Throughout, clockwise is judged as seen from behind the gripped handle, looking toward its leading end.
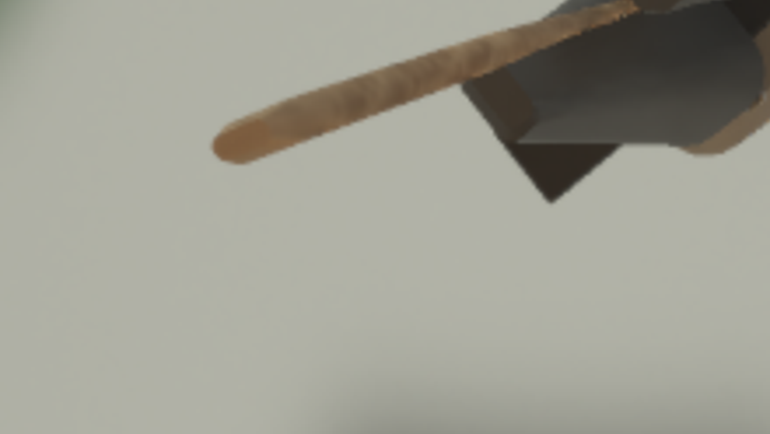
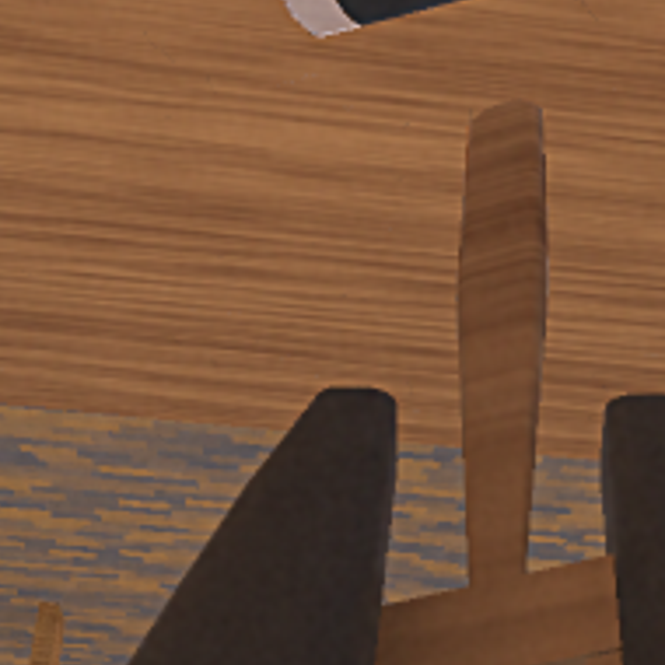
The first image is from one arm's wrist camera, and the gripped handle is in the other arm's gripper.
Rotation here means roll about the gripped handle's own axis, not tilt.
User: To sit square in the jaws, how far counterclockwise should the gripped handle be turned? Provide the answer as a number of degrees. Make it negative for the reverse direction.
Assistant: -18
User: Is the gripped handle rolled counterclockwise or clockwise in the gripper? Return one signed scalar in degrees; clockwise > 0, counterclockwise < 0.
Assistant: -18
